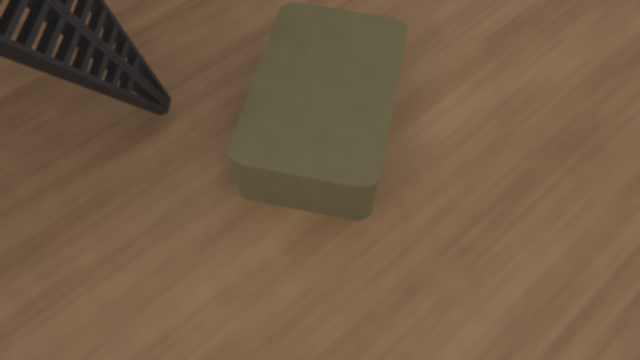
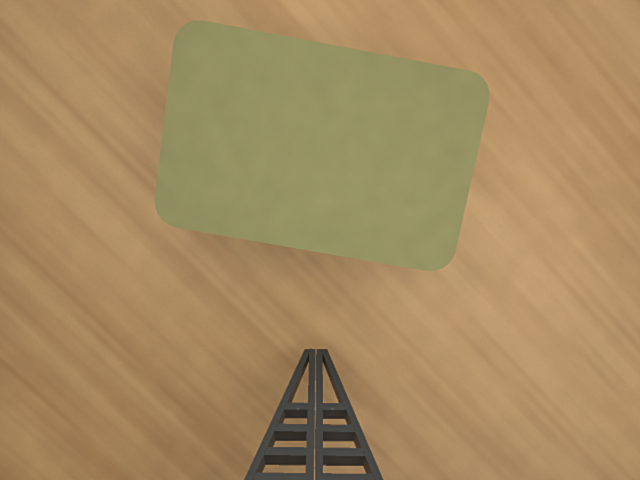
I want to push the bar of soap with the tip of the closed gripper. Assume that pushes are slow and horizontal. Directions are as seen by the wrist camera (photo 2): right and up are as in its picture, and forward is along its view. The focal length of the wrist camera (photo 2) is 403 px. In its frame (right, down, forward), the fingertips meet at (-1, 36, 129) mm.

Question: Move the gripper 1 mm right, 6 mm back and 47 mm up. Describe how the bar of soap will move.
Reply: It slides along with almost no turn.

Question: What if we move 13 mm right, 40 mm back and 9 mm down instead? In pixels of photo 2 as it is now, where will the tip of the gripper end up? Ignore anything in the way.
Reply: (371, 442)

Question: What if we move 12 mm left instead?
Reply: (278, 352)
